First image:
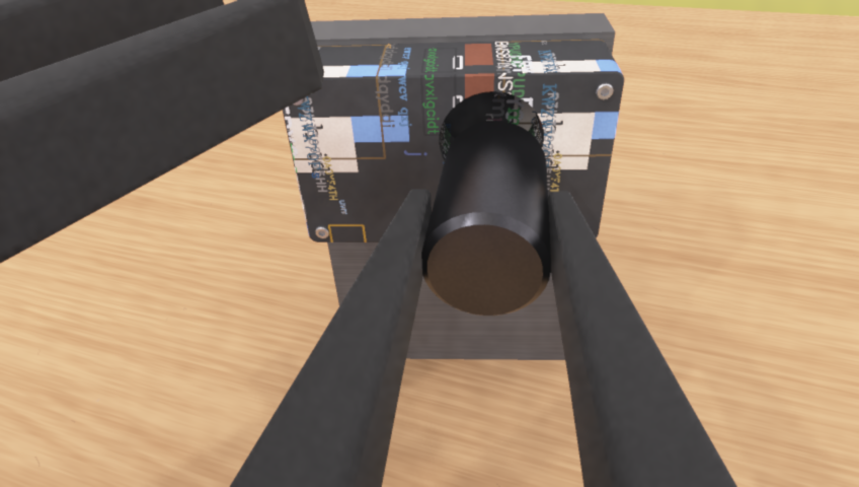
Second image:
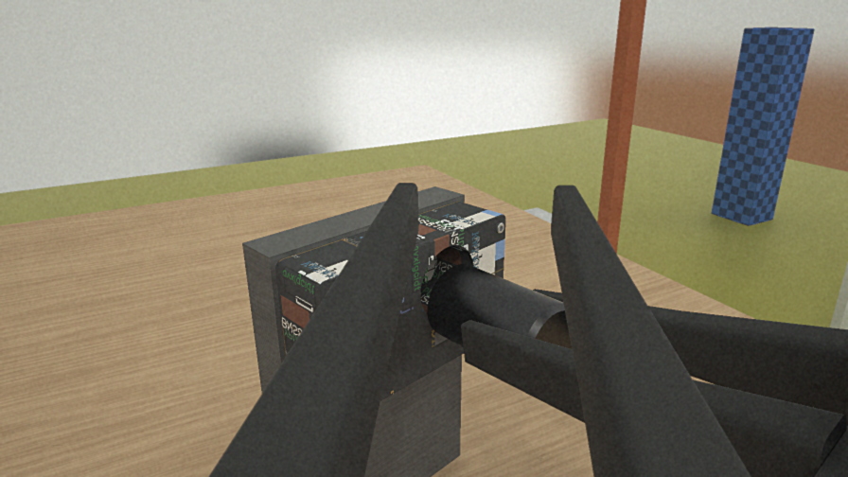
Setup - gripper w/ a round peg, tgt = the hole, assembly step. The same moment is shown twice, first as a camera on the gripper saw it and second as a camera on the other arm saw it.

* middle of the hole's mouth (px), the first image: (491, 140)
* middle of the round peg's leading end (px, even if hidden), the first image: (495, 164)
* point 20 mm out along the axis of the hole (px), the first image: (493, 174)
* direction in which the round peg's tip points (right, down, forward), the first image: [0.14, -0.58, 0.80]
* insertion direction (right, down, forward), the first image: [0.05, -0.61, 0.79]
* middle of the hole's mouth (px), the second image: (448, 282)
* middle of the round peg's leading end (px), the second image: (453, 298)
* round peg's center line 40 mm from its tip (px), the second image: (525, 332)
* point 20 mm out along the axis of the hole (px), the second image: (485, 297)
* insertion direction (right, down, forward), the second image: [-0.70, -0.26, 0.67]
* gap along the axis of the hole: 1 mm
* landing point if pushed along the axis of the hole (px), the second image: (450, 297)
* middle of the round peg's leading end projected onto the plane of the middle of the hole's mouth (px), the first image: (495, 162)
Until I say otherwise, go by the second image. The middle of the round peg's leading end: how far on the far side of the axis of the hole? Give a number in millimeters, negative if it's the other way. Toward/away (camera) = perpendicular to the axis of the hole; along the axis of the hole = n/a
+5
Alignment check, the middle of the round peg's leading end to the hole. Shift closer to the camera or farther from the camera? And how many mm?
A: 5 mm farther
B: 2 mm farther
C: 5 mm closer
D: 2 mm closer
C
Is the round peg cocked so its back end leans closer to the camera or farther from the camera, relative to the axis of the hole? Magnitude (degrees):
closer, 6°
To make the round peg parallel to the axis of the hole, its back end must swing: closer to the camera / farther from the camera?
farther
